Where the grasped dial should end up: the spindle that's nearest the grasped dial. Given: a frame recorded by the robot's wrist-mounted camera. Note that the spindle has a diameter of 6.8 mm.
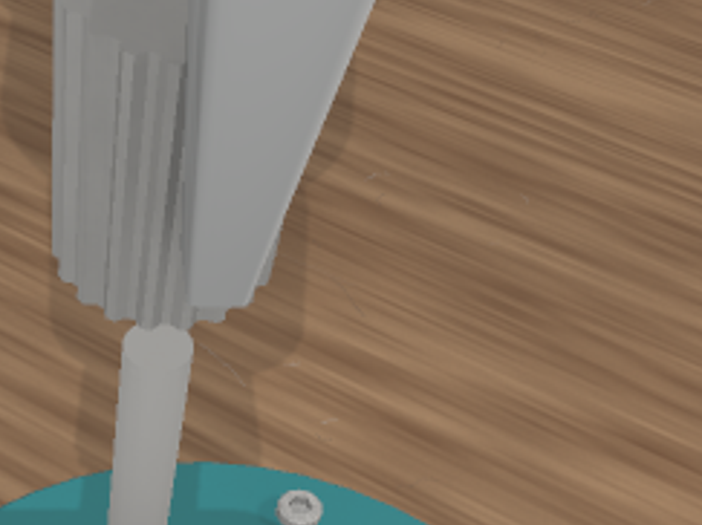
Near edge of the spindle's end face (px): (155, 371)
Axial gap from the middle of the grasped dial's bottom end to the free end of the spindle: 17.7 mm
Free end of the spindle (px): (158, 345)
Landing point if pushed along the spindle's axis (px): (146, 397)
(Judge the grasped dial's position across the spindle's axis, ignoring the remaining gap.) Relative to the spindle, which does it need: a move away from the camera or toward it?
away
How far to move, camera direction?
6.8 mm away from the camera.
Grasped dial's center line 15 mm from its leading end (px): (181, 84)
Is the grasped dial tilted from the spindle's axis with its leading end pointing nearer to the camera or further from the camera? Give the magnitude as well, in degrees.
Further, 3°
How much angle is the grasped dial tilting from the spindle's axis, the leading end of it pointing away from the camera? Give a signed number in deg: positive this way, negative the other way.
3
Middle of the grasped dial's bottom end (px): (162, 246)
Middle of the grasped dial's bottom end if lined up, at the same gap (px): (176, 191)
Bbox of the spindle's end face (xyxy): [122, 320, 193, 371]
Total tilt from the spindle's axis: 3°
